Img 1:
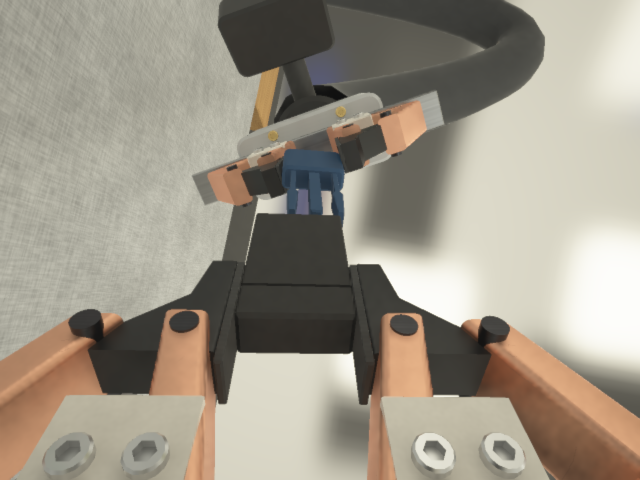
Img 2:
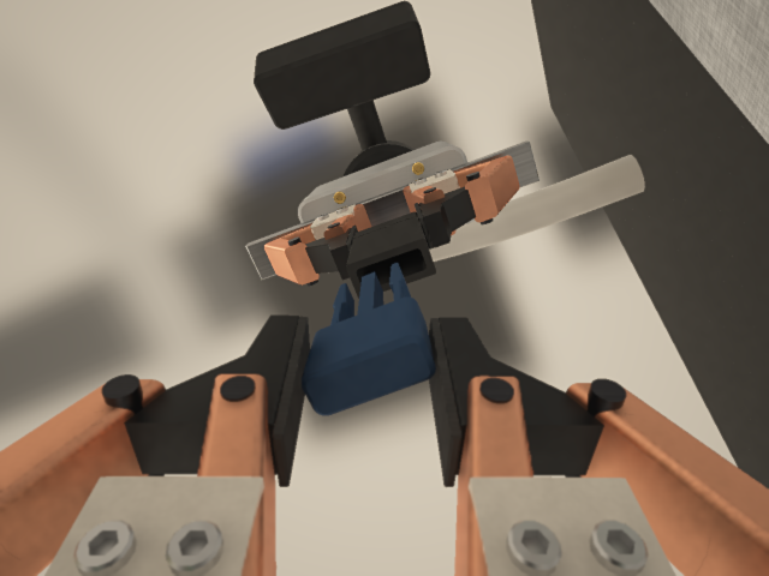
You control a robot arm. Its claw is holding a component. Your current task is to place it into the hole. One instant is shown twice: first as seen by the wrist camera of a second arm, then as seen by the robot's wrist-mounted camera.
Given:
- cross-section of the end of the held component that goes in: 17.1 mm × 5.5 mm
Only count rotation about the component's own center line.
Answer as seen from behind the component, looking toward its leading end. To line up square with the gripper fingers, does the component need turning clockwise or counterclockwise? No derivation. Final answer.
clockwise
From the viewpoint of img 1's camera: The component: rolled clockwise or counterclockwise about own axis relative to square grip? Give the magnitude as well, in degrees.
24° clockwise
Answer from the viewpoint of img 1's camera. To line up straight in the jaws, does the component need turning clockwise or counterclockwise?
counterclockwise
